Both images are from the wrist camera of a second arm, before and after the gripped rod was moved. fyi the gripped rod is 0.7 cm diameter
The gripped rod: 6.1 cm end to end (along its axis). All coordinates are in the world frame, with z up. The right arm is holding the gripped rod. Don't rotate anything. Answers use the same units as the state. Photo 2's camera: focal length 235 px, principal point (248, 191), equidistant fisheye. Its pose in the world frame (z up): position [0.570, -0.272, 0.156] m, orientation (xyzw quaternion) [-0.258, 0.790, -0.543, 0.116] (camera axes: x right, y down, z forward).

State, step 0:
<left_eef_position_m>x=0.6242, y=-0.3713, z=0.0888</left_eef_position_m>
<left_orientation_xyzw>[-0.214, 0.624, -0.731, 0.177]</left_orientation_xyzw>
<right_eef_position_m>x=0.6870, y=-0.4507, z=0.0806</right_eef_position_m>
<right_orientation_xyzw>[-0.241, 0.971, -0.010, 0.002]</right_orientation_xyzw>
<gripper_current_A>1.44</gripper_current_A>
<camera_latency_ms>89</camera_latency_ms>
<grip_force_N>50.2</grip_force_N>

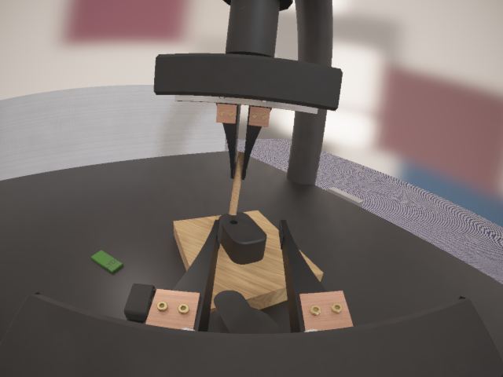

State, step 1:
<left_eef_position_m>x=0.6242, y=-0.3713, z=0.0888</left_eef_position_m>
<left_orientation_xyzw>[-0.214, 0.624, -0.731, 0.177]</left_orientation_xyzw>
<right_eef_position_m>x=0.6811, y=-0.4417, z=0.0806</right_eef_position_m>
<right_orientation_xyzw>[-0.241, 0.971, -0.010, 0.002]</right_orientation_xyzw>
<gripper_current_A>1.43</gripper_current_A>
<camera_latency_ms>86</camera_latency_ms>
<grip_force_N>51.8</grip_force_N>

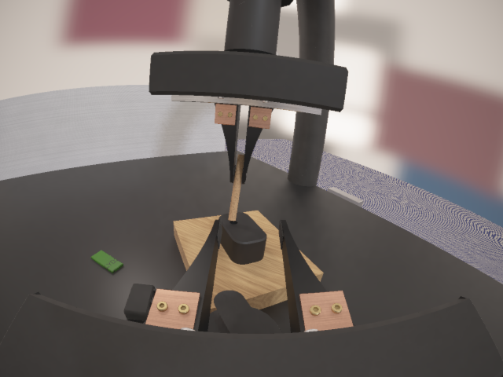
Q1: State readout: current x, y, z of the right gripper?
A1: x=0.6811, y=-0.4417, z=0.0806
